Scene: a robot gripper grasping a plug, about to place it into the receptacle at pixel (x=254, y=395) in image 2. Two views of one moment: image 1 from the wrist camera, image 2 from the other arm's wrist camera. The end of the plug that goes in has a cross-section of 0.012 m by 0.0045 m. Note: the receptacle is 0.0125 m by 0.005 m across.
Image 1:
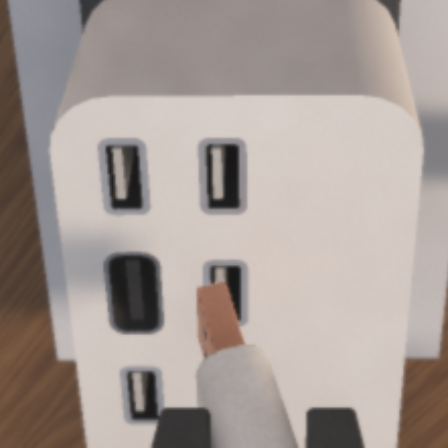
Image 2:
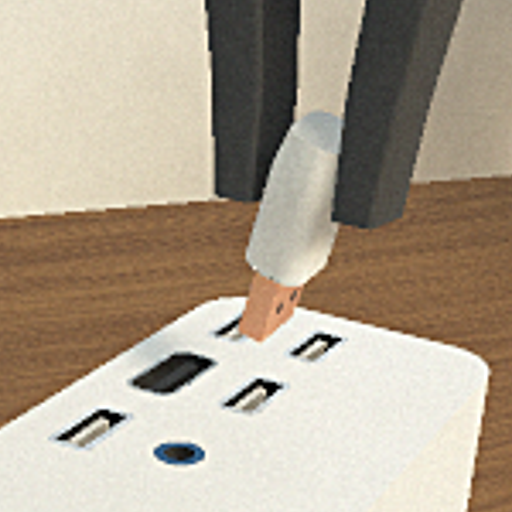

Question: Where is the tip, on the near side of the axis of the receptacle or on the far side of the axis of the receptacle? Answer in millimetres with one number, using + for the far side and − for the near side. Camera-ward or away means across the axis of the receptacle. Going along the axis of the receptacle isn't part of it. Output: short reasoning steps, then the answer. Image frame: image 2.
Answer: Image 2: tip at [265, 323], receptacle at [254, 395]
Image 1: tip at [211, 309], receptacle at [226, 293]
Let g be the gap along the axis, d the offset away from image 2's camera, and s the offset to the right in image 2
s ≈ 1.2 mm
In image 2 it looks 11.7 mm out along the axis: 0.91 g + 0.42 d = 11.7
In image 1 it looks 2.3 mm out along the axis: 0.71 g - 0.62 d - 0.33 s = 2.3
Solving: g = 9.7 mm, d = 6.8 mm
So: 6.8
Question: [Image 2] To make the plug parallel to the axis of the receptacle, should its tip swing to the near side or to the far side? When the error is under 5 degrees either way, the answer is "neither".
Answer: Near side
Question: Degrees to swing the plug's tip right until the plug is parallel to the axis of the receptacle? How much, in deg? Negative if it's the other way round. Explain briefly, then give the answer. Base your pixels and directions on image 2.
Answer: Tip at [265, 323]
30 mm back along its center line: [318, 159]
If it were straight, that would be at [277, 135]
The difference has a component of 42.4 px right
At about 6.72 px/mm, that's 42.4 / 6.72 = 6.3 mm
Its tail end leans asin(6.3 / 30) = 12° that way, so its tip points left
So: 12
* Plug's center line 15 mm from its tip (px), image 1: [236, 395]
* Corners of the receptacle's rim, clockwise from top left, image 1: [209, 265], [240, 265], [241, 321], [211, 321]
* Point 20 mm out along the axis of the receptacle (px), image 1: [221, 396]
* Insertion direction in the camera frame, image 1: [-0.01, -0.45, 0.89]
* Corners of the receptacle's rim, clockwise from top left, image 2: [222, 405], [257, 378], [284, 385], [250, 413]
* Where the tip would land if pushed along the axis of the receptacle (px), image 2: [262, 378]
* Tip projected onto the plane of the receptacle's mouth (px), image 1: [213, 263]
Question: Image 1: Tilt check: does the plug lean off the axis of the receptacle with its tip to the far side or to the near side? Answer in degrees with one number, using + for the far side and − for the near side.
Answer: -5
